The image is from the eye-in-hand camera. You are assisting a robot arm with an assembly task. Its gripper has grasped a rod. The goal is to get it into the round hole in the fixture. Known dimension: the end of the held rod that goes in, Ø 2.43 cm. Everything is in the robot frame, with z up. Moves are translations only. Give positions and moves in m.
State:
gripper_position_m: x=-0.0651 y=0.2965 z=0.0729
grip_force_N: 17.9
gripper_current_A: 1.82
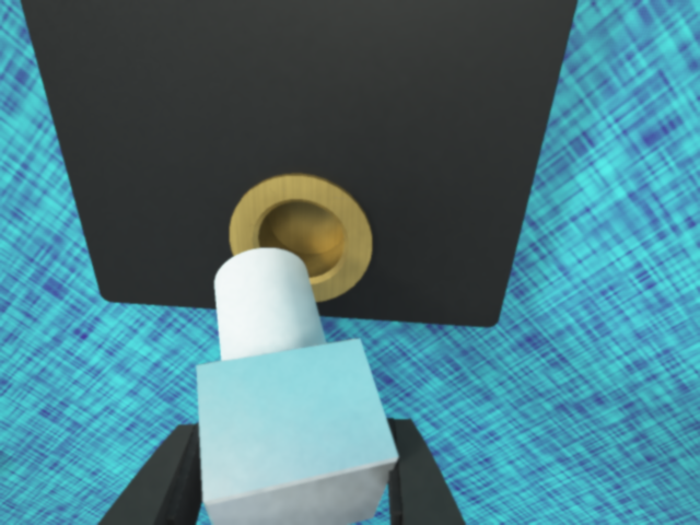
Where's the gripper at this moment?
x=-0.0651 y=0.2965 z=0.0729

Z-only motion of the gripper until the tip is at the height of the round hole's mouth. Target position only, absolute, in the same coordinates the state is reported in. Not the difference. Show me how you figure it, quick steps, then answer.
Now at x=-0.0651 y=0.2965 z=0.0729
Move by x=0.0000 y=0.0000 z=-0.0125
x: -0.0651 + 0.0000 = -0.0651
y: 0.2965 + 0.0000 = 0.2965
z: 0.0729 - 0.0125 = 0.0604
Answer: x=-0.0651 y=0.2965 z=0.0604

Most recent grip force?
17.9 N

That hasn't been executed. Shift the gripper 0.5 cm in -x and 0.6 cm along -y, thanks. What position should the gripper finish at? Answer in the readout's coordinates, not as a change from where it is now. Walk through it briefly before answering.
Now at x=-0.0651 y=0.2965 z=0.0729
Move by x=-0.0050 y=-0.0060 z=0.0000
x: -0.0651 - 0.0050 = -0.0701
y: 0.2965 - 0.0060 = 0.2905
z: 0.0729 + 0.0000 = 0.0729
Answer: x=-0.0701 y=0.2905 z=0.0729
